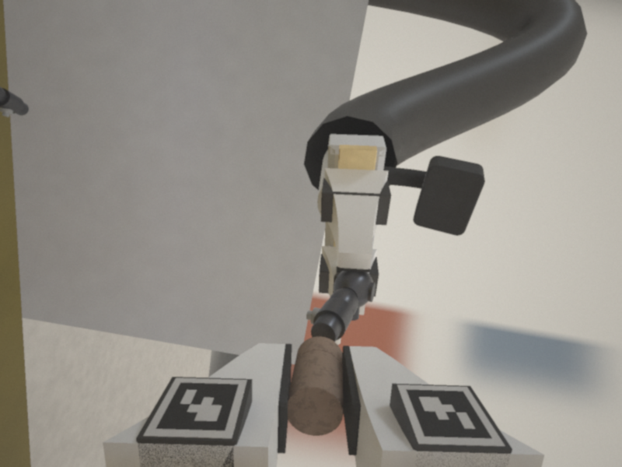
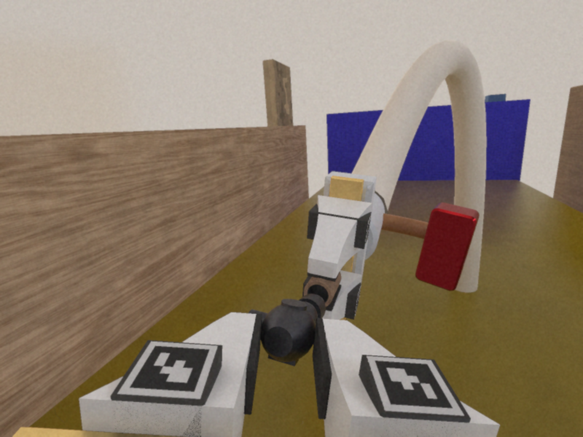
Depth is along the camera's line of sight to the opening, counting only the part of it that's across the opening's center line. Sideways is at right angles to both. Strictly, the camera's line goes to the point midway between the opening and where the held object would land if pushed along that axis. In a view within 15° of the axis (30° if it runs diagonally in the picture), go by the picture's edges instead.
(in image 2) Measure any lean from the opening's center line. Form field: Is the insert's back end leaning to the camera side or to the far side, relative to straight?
The back end leans 15° to the camera side.
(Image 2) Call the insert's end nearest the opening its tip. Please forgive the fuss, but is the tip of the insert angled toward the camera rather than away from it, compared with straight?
No
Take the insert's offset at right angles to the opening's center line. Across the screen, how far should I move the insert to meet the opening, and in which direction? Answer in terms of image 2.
1.2 mm to the left
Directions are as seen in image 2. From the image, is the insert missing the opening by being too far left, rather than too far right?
No
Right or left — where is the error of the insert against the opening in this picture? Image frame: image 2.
Right
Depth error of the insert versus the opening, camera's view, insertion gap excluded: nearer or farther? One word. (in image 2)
nearer
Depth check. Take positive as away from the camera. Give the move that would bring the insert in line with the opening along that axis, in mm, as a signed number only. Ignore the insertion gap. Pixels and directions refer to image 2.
+0.9
